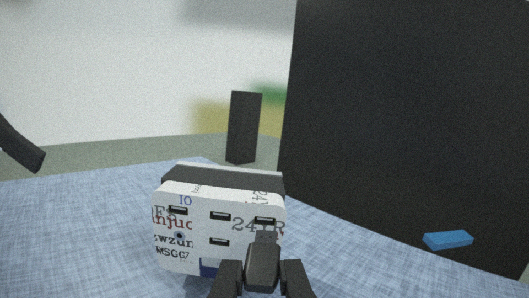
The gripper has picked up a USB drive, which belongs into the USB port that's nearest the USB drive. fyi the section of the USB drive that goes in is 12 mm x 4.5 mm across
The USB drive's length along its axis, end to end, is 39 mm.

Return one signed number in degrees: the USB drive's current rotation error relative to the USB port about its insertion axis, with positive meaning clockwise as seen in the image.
-6.6
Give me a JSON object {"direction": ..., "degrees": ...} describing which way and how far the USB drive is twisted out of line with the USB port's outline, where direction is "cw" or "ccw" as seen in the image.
{"direction": "ccw", "degrees": 6.6}
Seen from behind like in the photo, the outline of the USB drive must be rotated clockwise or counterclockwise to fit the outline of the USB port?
clockwise
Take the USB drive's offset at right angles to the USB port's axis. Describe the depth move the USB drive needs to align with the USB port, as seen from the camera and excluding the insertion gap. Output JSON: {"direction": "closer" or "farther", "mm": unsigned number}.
{"direction": "closer", "mm": 2.5}
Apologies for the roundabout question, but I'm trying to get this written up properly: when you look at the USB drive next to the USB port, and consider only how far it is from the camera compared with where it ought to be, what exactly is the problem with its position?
It's too far from the camera
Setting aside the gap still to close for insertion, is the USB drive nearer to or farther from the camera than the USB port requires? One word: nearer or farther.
farther
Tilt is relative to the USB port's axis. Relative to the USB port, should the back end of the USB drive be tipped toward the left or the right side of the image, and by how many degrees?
Toward the right side, 7.5 degrees
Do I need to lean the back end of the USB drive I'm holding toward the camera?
Yes.
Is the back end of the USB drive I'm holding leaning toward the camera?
No.
